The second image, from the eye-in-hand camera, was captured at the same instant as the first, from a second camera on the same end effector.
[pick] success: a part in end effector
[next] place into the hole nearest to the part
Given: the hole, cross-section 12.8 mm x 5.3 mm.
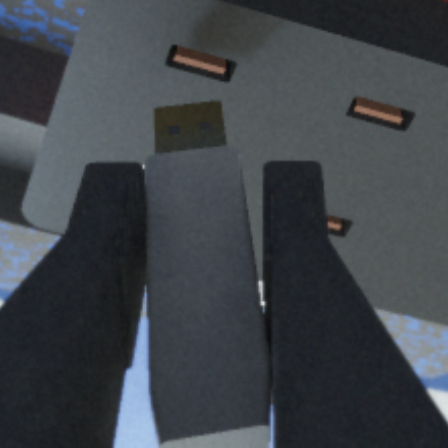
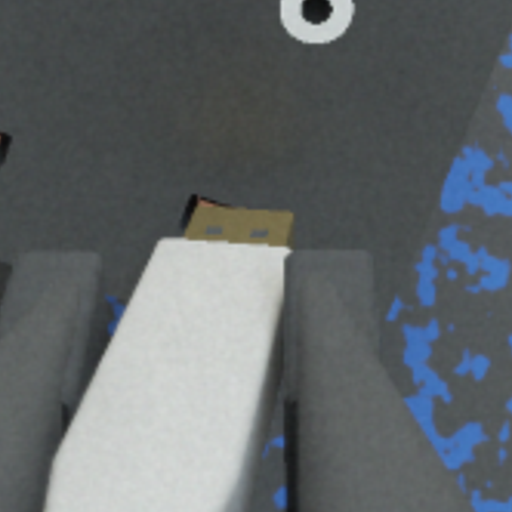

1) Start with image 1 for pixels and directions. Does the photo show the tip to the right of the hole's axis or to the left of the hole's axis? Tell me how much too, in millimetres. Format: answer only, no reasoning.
1.4 mm left

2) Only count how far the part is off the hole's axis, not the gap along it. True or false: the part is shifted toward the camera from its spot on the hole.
False

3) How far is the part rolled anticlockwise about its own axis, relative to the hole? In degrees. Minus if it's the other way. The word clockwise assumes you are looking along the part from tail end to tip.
20

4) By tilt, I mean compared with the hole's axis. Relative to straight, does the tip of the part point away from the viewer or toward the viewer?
toward

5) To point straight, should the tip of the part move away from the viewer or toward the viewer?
away

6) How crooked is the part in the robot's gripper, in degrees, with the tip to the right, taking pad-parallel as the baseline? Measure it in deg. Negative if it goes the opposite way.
-8

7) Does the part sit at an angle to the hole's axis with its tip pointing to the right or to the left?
left

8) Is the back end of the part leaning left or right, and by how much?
Right, 9°
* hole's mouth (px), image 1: x=200, y=63
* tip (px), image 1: x=187, y=111
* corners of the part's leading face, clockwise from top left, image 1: x=153, y=106, x=221, y=98, x=221, y=116, x=155, y=124
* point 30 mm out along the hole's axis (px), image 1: x=187, y=198
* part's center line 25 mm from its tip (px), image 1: x=198, y=239
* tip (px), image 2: x=245, y=225
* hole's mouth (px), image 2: x=231, y=226
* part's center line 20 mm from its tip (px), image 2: x=211, y=322
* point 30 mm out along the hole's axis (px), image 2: x=219, y=396
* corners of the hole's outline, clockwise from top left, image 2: x=190, y=193, x=286, y=223, x=272, y=258, x=177, y=228
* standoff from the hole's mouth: 7.2 mm
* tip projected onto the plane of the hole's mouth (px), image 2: x=247, y=192
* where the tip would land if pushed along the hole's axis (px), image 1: x=191, y=83

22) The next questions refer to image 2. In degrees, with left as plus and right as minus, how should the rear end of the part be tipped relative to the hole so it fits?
-9°

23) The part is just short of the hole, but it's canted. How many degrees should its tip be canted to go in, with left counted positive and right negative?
+9°
